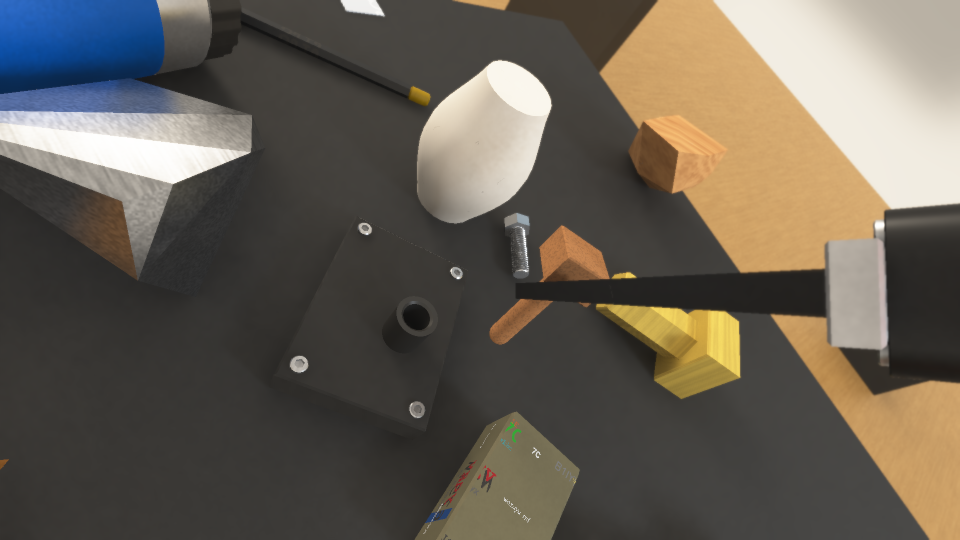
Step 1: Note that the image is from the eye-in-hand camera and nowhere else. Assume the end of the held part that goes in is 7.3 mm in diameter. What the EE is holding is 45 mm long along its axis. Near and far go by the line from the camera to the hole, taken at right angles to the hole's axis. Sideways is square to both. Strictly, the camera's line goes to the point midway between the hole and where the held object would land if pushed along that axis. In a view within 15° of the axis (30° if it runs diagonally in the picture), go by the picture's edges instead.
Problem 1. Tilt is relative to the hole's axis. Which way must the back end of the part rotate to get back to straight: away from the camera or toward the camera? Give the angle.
Toward the camera, 18°
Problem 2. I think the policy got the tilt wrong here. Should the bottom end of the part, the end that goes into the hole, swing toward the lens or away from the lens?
away
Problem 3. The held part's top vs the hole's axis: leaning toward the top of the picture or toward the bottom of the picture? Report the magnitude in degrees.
Up, 2 degrees
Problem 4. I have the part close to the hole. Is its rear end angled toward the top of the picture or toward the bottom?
Top
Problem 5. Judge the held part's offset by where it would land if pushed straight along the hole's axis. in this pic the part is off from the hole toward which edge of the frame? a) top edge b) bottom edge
b
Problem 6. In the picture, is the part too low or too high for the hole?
It's too low in the picture.
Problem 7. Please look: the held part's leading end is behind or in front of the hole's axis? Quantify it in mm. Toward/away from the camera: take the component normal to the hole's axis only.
Behind, 11 mm
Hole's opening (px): (417, 315)
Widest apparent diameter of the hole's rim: 29 px
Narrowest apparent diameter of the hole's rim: 24 px
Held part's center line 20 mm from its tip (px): (531, 304)
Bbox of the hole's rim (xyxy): [404, 303, 430, 329]
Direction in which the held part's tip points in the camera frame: [-0.59, 0.63, 0.50]
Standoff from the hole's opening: 8 mm
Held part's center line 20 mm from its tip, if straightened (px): (524, 315)
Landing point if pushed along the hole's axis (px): (482, 348)
